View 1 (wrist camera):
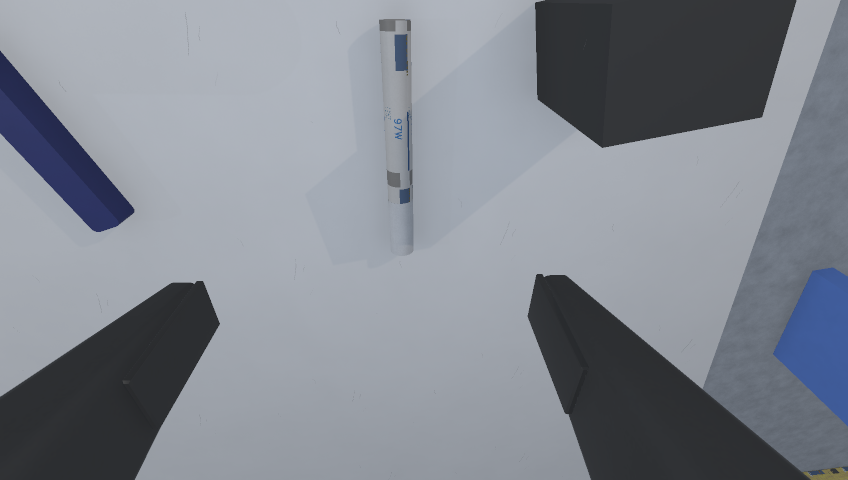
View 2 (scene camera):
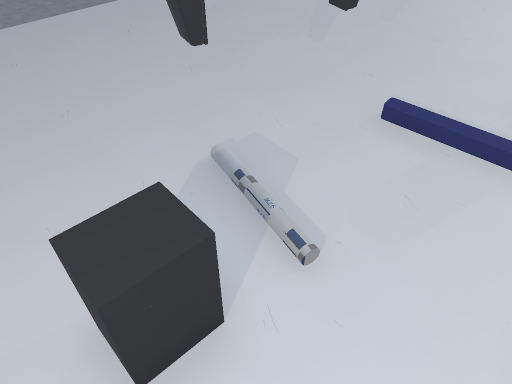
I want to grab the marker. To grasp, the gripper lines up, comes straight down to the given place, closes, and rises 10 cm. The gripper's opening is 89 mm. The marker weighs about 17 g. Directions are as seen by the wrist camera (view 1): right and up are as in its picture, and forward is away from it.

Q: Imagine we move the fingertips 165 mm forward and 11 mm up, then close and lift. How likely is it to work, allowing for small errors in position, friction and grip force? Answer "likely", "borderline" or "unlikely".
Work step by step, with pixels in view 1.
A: Open fingertips: (341, 248) and (465, 246)
Their height above the table: 3 mm
Way in: clear.
The fingers overlap it by 13 mm from their tips.
Width at the pads: 15 mm
Once gripped, the pads press on it head-on.
Weight: about 17 g
Center of mass: (399, 154), 68 mm horizontally from the middle of where it's gripped
The pads can hold that.
Answer: likely
